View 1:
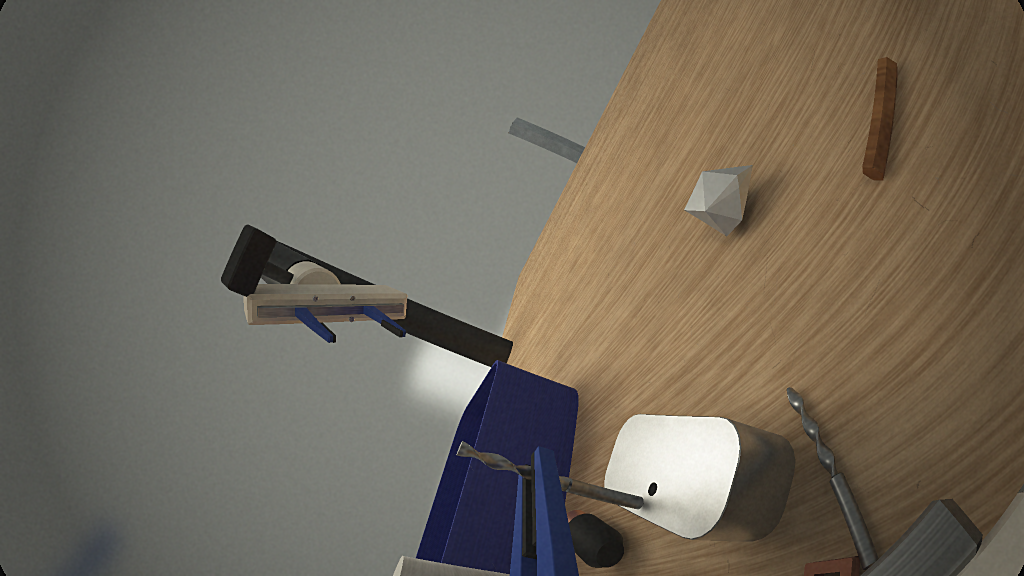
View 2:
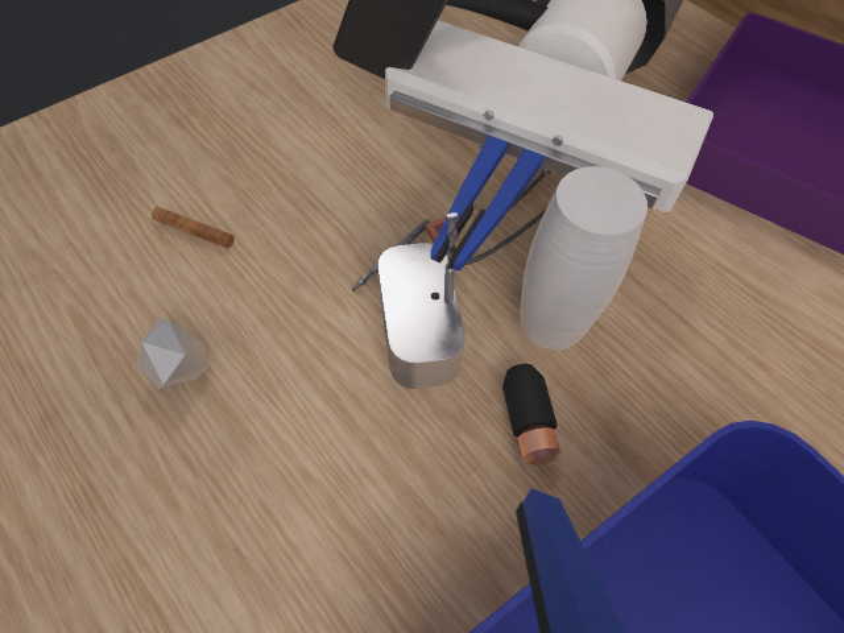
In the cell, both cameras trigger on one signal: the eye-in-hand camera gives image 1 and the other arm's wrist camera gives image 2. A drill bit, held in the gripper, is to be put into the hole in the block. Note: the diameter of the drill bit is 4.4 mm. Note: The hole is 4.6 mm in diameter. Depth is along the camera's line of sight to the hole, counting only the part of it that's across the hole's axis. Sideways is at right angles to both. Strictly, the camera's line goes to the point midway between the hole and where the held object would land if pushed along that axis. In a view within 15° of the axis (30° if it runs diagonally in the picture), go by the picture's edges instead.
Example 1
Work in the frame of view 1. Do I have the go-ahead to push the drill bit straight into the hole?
No. Move the drill bit 5 mm toward the top of the picture and 4 mm toward the viewer. Then push it straight in.
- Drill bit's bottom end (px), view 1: [640, 503]
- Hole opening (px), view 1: [652, 489]
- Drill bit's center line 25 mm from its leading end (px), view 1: [573, 486]
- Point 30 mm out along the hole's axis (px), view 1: [569, 469]
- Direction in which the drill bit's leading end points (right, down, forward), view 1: [0.91, 0.41, 0.09]
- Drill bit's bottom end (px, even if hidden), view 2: [448, 301]
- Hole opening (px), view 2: [435, 296]
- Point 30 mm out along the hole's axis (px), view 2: [437, 257]
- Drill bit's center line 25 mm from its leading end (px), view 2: [449, 269]
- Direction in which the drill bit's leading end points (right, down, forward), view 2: [0.01, 0.52, 0.86]
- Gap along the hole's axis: 0 mm
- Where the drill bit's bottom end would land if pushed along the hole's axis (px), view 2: [448, 301]
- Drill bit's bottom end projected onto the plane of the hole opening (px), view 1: [640, 503]
